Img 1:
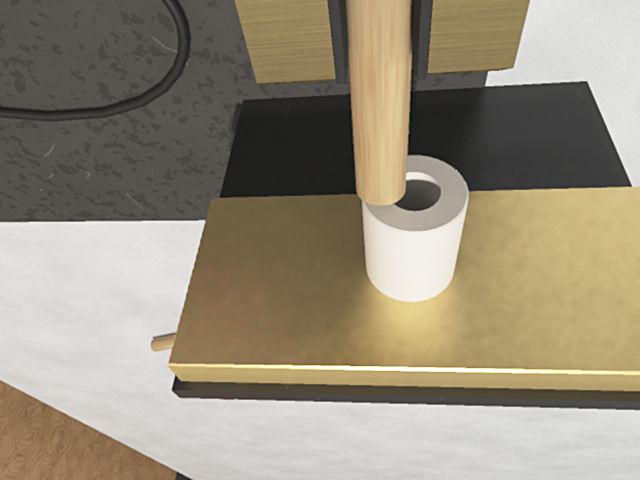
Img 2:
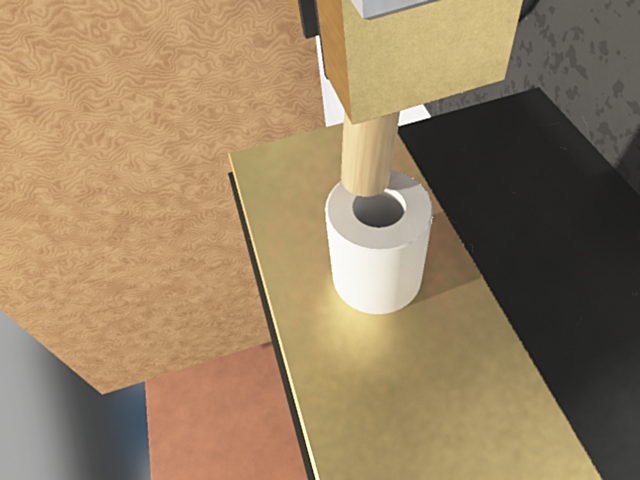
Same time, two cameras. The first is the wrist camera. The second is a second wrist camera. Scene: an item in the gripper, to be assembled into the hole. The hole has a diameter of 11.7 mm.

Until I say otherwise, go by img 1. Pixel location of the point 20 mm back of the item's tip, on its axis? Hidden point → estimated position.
[380, 116]

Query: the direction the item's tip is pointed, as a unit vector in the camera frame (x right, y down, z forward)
[0.10, 0.65, 0.75]

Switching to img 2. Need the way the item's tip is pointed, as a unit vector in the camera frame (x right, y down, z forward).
[0.00, 0.59, 0.81]

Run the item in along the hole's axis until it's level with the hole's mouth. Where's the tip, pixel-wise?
[364, 183]

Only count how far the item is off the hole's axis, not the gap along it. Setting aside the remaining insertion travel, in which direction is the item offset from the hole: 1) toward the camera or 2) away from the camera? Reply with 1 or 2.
2

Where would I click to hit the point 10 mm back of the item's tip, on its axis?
[368, 149]

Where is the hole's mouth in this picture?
[378, 206]

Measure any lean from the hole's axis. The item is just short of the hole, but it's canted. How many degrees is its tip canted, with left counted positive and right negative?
+4°

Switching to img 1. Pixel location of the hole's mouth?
[414, 191]

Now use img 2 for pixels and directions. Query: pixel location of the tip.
[364, 182]

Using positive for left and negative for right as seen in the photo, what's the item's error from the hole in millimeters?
+3.1 mm

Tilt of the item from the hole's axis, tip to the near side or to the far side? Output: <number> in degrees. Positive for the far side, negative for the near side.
-1

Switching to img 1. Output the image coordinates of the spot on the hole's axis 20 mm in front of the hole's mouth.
[418, 119]

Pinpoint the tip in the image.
[380, 192]

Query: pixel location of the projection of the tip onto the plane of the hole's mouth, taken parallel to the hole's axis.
[380, 194]
